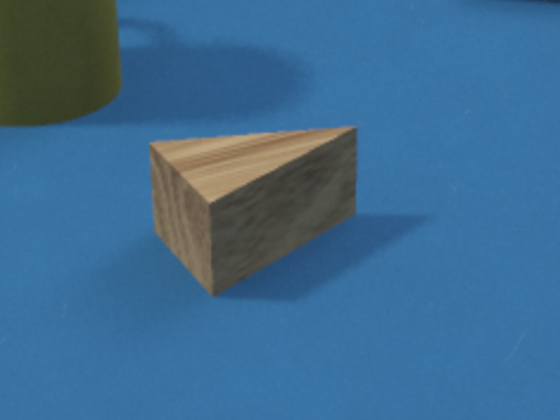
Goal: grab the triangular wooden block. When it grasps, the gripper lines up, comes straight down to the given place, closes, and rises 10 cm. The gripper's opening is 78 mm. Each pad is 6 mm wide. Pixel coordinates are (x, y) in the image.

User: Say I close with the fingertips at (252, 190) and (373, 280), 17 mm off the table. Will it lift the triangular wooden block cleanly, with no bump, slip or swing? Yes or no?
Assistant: No
